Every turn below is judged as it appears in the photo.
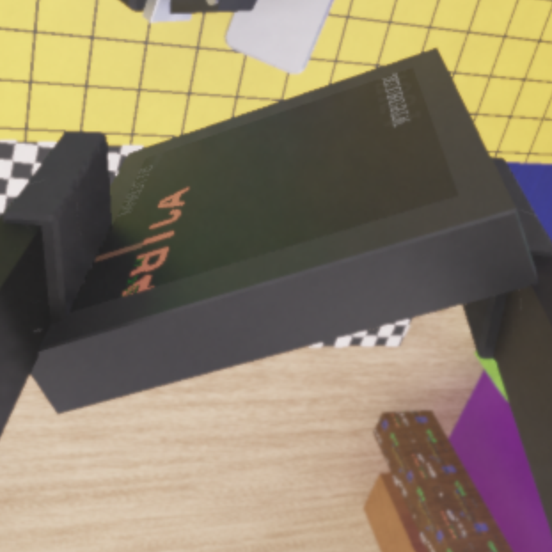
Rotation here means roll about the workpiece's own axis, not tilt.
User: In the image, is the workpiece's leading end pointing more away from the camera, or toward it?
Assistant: Away
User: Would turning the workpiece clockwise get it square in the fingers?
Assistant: Yes
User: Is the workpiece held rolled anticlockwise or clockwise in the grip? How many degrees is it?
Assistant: Anticlockwise, 25°
